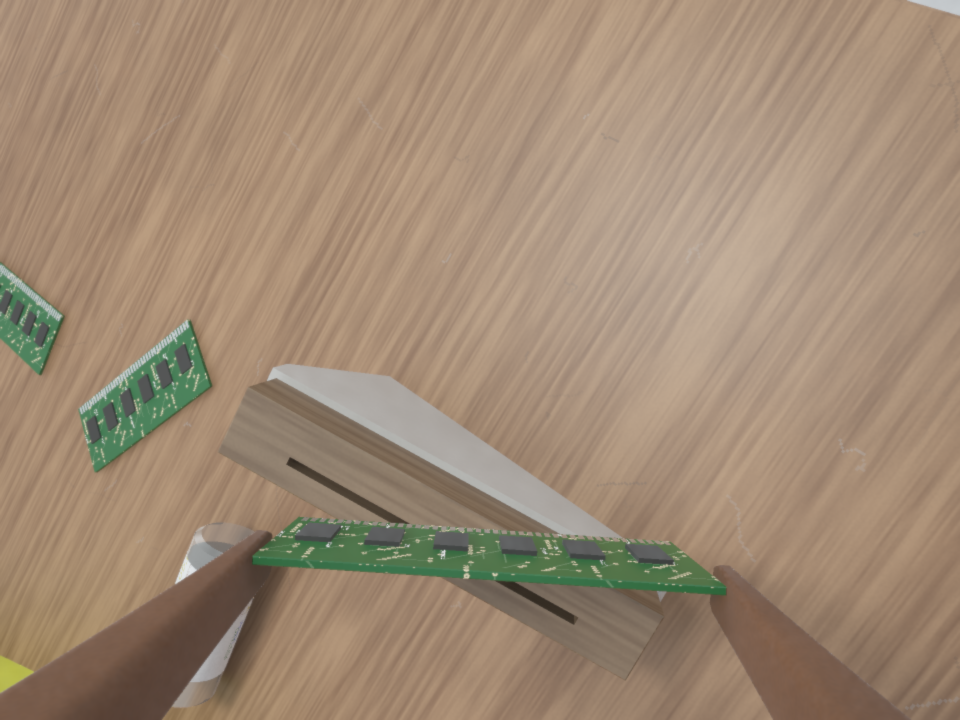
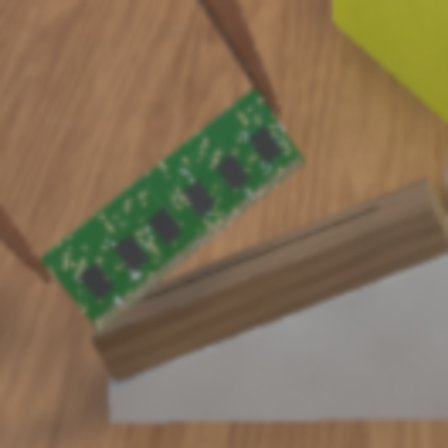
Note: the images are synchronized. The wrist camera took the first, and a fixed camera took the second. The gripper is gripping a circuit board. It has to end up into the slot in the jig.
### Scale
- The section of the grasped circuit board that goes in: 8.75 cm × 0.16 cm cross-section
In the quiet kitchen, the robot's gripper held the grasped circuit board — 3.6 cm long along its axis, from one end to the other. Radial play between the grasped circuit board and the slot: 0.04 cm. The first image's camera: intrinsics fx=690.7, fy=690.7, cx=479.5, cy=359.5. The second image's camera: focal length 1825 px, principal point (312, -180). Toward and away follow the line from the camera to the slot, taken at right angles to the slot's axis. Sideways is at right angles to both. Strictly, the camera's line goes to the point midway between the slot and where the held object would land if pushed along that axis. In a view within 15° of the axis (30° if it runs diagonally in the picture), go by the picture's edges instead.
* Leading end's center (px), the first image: (485, 532)
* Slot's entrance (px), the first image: (430, 539)
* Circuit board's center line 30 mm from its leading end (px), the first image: (489, 567)
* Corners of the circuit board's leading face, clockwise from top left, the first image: (308, 517), (661, 540), (660, 547), (307, 523)
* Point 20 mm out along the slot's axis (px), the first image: (413, 569)
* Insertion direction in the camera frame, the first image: [0.12, -0.10, 0.99]
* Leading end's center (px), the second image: (203, 244)
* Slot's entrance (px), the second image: (259, 253)
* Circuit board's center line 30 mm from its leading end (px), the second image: (157, 183)
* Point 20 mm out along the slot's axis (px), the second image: (235, 207)
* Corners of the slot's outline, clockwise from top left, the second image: (147, 296), (374, 206), (374, 210), (147, 300)
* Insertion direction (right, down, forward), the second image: [0.41, 0.87, 0.28]
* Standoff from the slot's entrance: 20.0 mm
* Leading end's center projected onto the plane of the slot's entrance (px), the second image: (229, 292)
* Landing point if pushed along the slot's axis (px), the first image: (494, 505)
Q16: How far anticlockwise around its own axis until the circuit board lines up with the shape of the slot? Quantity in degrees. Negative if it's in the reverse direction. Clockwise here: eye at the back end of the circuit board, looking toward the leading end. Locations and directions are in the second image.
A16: -23.9
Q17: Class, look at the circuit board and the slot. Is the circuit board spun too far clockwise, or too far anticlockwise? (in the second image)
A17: anticlockwise
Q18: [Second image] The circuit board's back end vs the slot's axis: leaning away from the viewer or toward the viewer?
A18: Toward
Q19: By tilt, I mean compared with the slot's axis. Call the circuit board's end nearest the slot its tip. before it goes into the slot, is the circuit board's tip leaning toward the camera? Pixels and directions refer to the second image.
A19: no
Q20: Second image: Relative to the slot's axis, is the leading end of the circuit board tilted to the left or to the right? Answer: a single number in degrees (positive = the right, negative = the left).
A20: 6.8
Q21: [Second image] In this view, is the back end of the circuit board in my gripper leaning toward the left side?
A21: Yes
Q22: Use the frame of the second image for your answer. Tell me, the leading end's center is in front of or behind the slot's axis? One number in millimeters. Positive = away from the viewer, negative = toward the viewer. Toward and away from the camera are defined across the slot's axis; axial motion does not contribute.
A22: -13.1
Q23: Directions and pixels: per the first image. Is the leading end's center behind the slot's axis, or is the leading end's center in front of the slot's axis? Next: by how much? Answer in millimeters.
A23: In front, 16.2 mm
